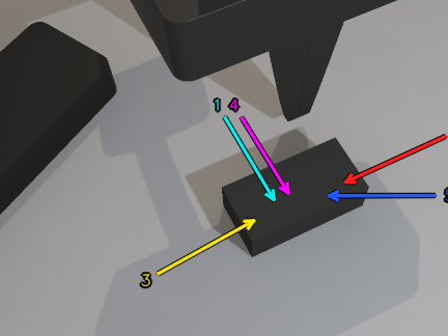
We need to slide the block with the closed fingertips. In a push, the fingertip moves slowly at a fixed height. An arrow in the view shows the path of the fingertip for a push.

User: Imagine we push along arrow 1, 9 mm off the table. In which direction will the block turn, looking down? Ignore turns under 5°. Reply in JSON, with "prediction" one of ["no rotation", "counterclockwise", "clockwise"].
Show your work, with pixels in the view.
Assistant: The push goes from (225, 117) to (273, 199).
In the view, it goes mostly down.
The center of mass is at (294, 196).
The push's line passes left of the center of mass.
Pushing down, left of the center of mass, turns it counterclockwise.
Answer: {"prediction": "counterclockwise"}
